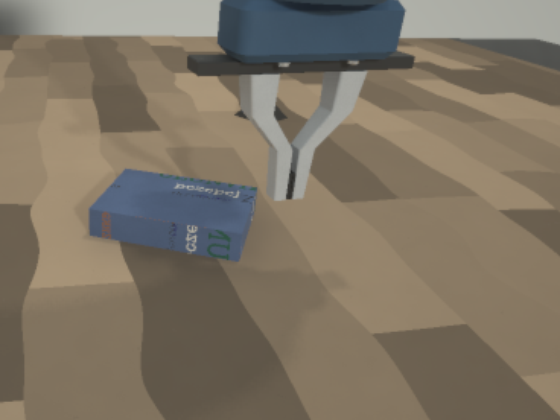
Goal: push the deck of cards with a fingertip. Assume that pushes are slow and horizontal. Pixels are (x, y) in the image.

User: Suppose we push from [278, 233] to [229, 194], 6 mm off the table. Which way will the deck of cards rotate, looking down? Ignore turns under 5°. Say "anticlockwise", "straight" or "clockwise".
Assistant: anticlockwise
